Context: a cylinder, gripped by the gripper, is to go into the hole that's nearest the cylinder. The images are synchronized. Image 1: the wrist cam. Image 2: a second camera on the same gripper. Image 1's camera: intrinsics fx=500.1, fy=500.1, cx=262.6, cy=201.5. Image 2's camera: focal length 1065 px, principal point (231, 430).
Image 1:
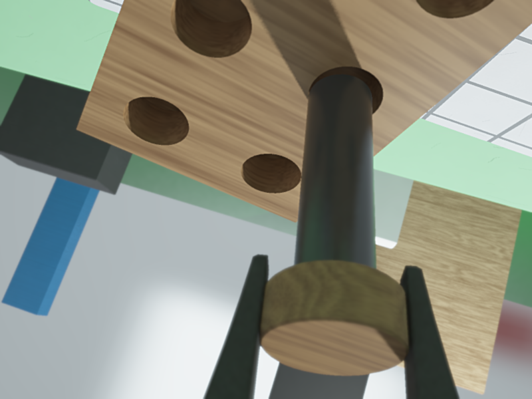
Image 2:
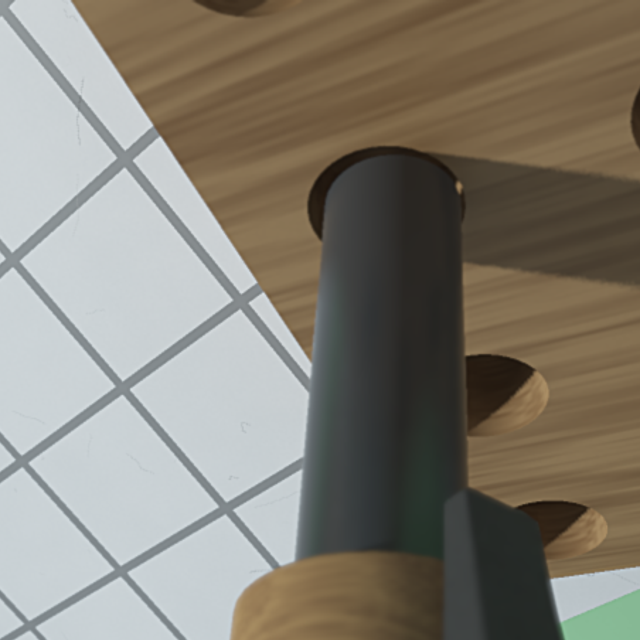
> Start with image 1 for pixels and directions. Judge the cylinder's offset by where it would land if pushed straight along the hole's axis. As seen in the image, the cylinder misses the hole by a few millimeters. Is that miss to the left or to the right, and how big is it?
To the left, 1.5 mm
